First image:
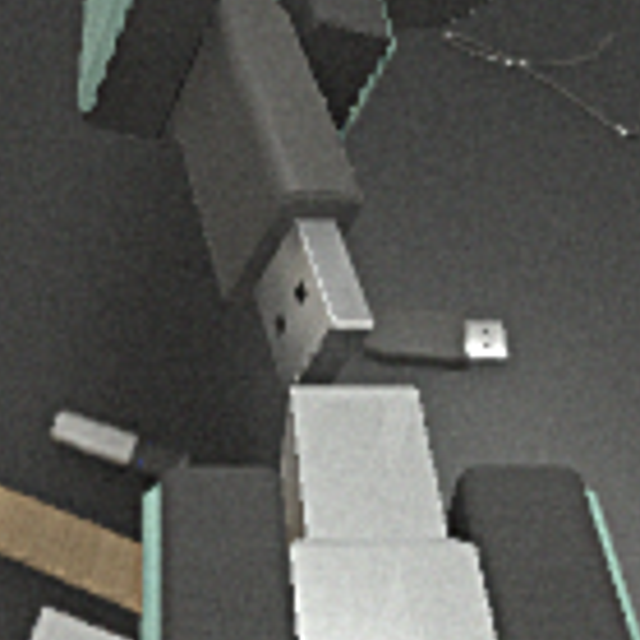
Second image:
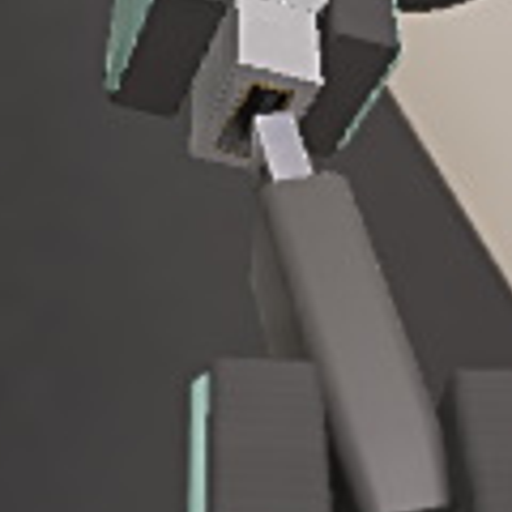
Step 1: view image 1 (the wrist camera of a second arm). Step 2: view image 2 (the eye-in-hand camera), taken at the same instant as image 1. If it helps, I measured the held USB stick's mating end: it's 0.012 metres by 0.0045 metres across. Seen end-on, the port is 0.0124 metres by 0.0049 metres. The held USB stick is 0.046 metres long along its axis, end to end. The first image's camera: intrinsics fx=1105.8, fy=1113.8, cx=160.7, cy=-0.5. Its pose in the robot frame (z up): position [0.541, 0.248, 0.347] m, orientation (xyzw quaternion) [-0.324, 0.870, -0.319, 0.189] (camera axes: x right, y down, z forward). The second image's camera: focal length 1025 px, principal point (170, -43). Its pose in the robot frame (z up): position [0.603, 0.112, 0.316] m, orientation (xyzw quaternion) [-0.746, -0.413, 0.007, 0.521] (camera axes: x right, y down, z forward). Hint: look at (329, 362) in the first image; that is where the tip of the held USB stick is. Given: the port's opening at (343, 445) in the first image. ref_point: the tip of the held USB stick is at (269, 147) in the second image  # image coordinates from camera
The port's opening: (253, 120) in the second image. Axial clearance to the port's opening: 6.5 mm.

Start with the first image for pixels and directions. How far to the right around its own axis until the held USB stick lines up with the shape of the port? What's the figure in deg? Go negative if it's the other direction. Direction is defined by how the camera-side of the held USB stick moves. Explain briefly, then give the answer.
Across its tip, its midline runs from (307, 362) to (350, 362)
Matched to the port, that would run from (305, 366) to (352, 358)
So it's rolled about 17° to the right
So: -17
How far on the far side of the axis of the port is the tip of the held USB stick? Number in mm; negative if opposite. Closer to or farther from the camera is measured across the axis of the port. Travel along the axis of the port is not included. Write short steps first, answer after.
The first image: tip at (329, 362), port at (343, 445)
The second image: tip at (269, 147), port at (253, 120)
Let g be the gap along the axis, d the offset away from the first image's camera, and s the offset to the right in the first image
s ≈ -0.2 mm
In the first image it looks 7.2 mm out along the axis: 0.86 g - 0.51 d = 7.2
In the second image it looks 3.1 mm out along the axis: 0.75 g + 0.57 d - 0.35 s = 3.1
Solving: g = 6.5 mm, d = -3.2 mm
So: -3.2
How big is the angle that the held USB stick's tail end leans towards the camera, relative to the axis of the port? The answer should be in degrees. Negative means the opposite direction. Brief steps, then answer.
Tip at (329, 362)
30 mm back along its center line: (248, 123)
If it were straight, that would be at (297, 135)
The difference has a component of 22.6 px nearer to the camera
At about 6.37 px/mm, that's 22.6 / 6.37 = 3.5 mm
Its tail end leans asin(3.5 / 30) = 7° that way, so its tip points further from the camera
So: 7
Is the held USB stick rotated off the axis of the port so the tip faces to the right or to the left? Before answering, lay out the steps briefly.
Tip at (329, 362)
30 mm back along its center line: (248, 123)
If it were straight, that would be at (297, 135)
The difference has a component of 46.8 px to the left
At about 8.79 px/mm, that's 46.8 / 8.79 = 5.3 mm
Its tail end leans asin(5.3 / 30) = 10° that way, so its tip points to the right
So: Right
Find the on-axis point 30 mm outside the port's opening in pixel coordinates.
(308, 196)
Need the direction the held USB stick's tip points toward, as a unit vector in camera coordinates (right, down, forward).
[0.20, 0.66, -0.72]
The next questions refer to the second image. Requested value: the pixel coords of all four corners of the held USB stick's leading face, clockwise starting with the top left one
(253, 114), (291, 110), (284, 177), (248, 182)
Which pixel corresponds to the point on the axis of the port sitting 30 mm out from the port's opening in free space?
(257, 339)
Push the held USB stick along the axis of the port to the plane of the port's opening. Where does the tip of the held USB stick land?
(267, 106)
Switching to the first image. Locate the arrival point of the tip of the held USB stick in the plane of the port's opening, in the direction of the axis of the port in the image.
(337, 426)
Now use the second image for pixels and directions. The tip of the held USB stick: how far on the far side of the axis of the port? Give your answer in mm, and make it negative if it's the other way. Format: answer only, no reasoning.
-2.6
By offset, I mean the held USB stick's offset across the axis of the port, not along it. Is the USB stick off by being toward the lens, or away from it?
Toward the lens, 2.6 mm.
